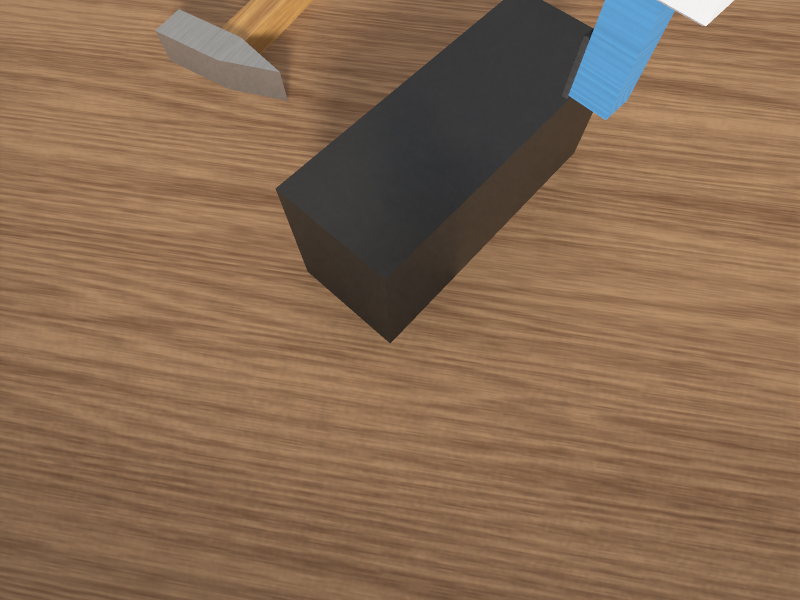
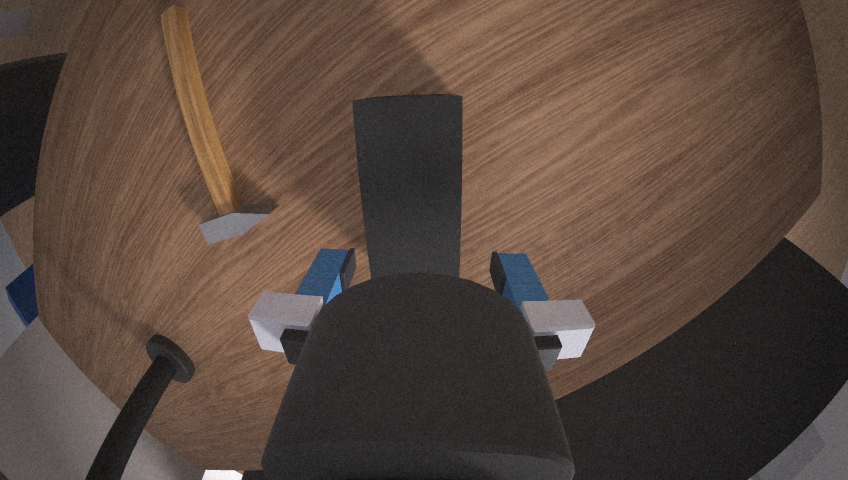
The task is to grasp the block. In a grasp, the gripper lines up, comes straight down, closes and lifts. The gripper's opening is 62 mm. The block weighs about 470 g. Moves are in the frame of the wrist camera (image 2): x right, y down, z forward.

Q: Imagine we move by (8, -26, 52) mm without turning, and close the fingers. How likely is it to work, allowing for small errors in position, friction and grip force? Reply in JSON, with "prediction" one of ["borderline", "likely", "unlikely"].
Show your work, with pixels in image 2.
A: Open fingertips: (386, 211) and (485, 214)
Their height above the table: 44 mm
Way in: a finger hits the block at (381, 234).
Answer: {"prediction": "unlikely"}
